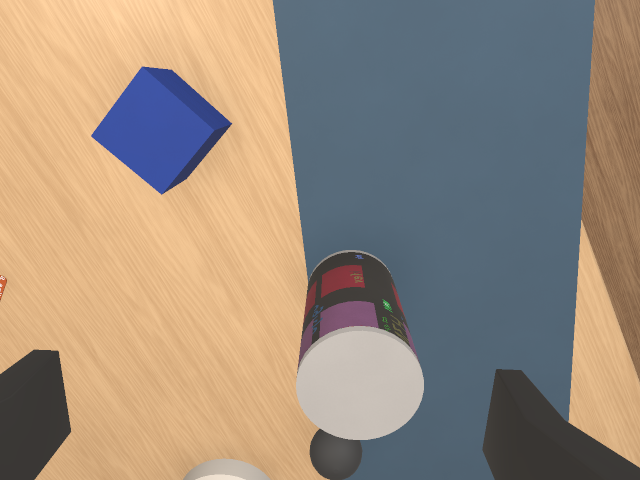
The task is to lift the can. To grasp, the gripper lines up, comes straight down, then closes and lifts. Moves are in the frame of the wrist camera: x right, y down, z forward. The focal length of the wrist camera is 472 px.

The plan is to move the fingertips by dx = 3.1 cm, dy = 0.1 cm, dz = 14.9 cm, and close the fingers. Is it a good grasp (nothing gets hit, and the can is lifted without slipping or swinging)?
No.

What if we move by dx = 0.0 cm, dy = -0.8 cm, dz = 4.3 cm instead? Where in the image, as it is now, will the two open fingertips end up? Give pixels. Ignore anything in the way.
(137, 325) and (440, 337)

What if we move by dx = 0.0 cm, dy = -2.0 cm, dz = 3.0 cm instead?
(120, 292) and (451, 305)
